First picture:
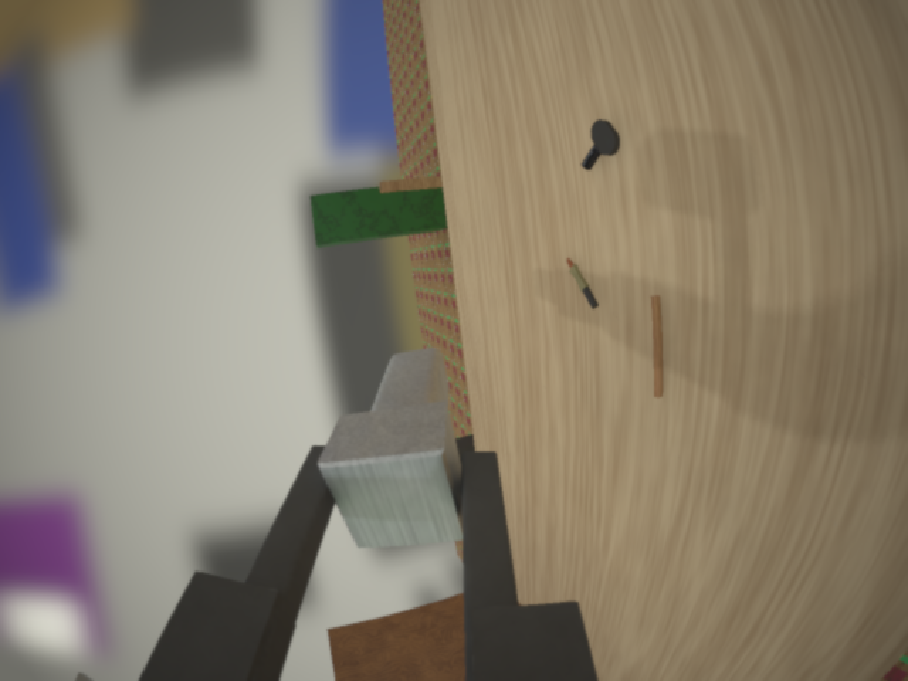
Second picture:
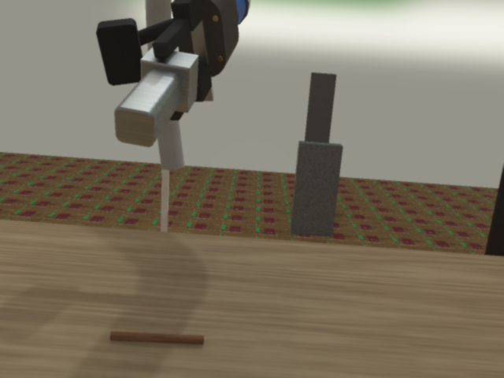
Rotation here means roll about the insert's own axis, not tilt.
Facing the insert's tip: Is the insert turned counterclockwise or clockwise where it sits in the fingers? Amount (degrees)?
clockwise, 11 degrees

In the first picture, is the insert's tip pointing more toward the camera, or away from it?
away

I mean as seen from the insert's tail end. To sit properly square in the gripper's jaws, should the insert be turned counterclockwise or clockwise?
clockwise
